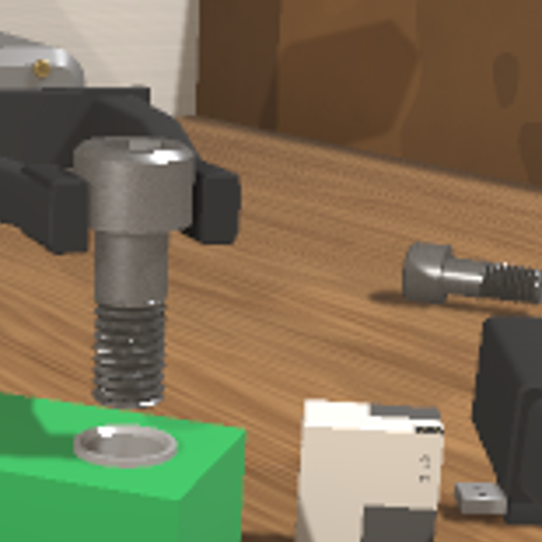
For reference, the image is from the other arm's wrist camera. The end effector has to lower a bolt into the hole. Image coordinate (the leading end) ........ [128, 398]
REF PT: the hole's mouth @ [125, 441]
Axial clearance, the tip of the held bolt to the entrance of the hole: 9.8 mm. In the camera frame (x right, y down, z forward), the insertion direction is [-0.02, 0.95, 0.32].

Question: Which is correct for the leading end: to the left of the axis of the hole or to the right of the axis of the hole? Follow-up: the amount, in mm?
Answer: 0 mm

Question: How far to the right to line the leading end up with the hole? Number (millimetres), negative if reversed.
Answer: 0

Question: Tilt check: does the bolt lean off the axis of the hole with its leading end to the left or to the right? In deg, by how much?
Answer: 0°

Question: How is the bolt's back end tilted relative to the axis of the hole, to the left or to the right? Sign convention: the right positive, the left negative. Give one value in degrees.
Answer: 0

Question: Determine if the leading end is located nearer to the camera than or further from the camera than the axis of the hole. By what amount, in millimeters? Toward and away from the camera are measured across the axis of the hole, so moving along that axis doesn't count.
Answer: Hard to tell from this view: somewhere between 8 mm nearer and 2 mm further. I'd look again from closer, or from another side.
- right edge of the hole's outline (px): [164, 442]
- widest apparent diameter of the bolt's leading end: 67 px
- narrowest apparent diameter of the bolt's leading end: 21 px
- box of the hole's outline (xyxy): [85, 428, 164, 455]
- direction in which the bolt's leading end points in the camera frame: [-0.02, 0.95, 0.32]
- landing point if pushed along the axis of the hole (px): [127, 441]
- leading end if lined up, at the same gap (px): [126, 399]
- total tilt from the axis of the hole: 0°
